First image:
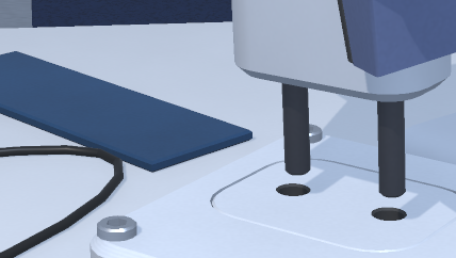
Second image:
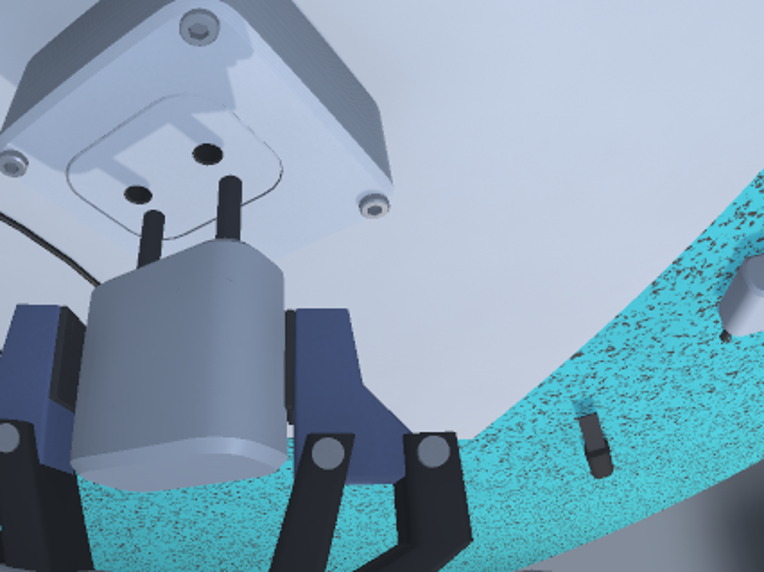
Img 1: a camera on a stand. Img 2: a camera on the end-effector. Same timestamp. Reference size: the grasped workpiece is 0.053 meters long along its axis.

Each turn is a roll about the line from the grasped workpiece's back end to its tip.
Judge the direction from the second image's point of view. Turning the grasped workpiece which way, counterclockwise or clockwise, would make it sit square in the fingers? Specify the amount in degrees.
Clockwise, 30 degrees
